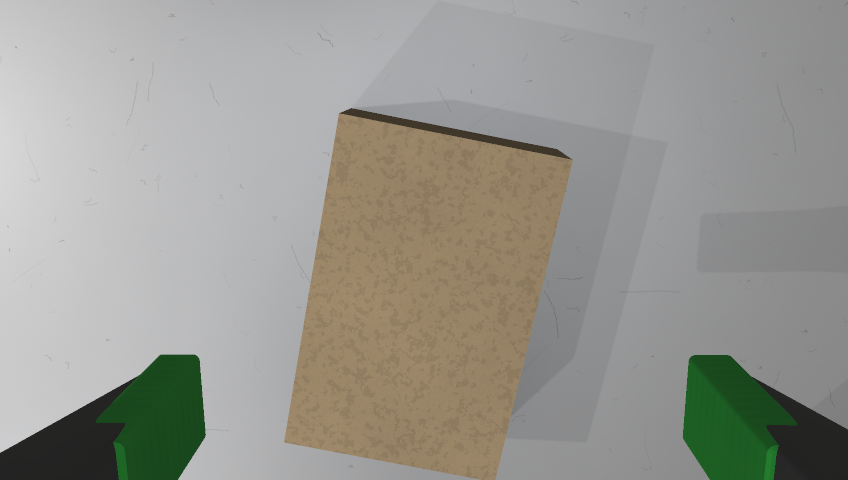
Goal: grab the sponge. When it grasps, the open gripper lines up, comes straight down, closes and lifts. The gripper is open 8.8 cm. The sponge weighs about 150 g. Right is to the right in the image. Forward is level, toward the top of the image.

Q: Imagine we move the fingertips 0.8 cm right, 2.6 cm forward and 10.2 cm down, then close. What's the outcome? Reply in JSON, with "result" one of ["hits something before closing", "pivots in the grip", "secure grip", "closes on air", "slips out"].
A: {"result": "secure grip"}

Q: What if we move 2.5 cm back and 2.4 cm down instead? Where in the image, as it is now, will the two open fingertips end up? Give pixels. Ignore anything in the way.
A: (244, 454) and (641, 456)

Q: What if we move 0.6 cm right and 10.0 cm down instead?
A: (320, 260) and (600, 260)

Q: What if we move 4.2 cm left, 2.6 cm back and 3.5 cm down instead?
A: (83, 432) and (451, 434)

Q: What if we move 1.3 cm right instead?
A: (271, 397) and (754, 398)
